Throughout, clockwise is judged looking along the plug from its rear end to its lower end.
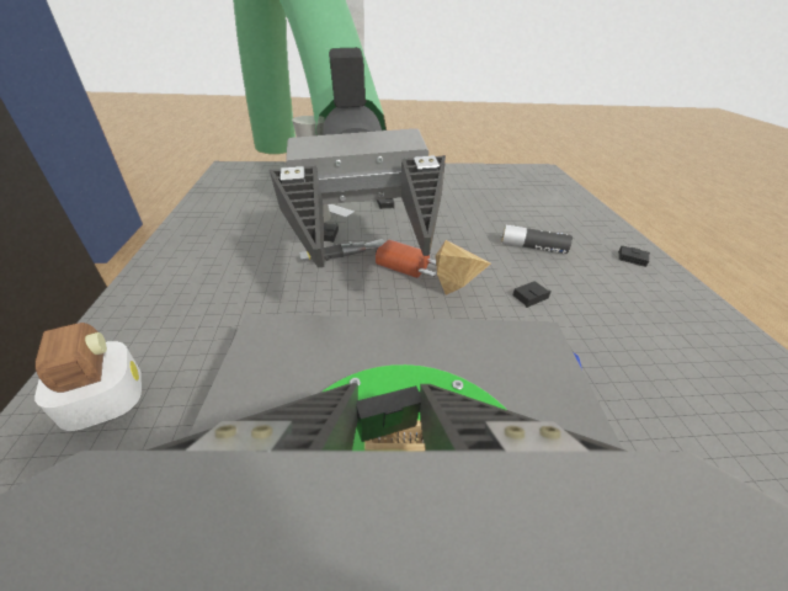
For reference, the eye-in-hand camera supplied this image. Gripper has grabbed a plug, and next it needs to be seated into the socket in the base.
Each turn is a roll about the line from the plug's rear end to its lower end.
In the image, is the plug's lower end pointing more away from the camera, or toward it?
Away
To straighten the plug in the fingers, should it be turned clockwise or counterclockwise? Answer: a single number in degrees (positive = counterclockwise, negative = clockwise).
-20
